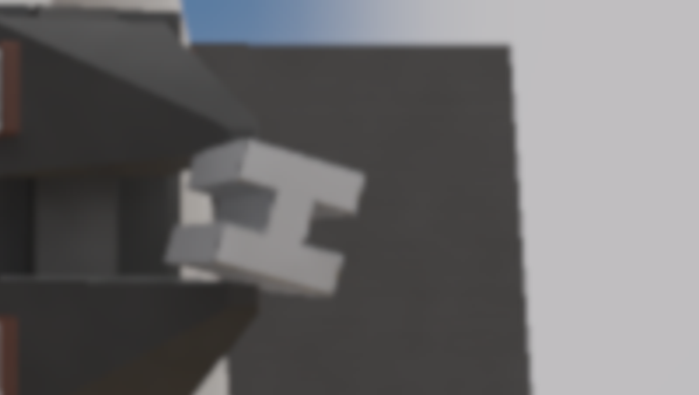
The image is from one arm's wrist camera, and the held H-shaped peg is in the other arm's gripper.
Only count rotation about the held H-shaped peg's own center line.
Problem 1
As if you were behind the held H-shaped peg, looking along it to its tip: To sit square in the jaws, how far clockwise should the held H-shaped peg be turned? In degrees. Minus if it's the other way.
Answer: +16
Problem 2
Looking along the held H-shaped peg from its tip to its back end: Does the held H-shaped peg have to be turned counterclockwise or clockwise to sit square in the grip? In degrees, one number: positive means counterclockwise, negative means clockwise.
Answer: +16
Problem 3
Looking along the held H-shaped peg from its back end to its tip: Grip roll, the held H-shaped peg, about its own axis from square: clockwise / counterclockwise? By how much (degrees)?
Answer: counterclockwise, 16 degrees
